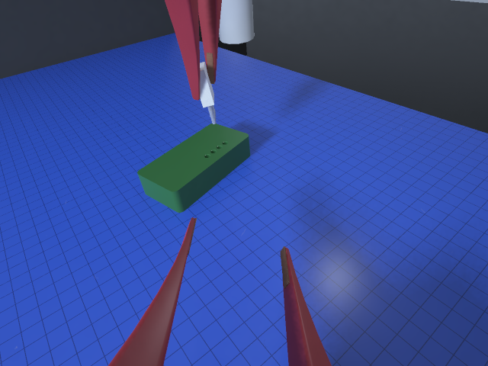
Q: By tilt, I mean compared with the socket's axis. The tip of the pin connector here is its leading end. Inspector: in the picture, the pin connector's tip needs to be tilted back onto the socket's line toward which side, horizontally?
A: Left
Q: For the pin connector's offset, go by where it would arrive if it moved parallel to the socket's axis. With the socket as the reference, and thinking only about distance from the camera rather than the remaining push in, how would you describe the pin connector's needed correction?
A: Closer to the camera
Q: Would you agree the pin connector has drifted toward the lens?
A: No
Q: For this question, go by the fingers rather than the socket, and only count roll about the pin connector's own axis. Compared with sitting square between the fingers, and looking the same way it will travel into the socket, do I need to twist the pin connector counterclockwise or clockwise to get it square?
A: clockwise
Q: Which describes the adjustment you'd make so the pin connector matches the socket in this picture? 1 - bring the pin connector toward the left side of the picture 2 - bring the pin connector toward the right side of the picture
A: 1
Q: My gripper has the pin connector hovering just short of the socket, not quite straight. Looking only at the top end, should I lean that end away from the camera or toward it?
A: Toward the camera.
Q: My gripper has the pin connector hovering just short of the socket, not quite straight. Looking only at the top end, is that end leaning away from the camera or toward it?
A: Away from the camera.
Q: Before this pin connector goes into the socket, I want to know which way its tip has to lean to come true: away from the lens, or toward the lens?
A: Away from the lens
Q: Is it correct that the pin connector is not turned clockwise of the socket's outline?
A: Yes
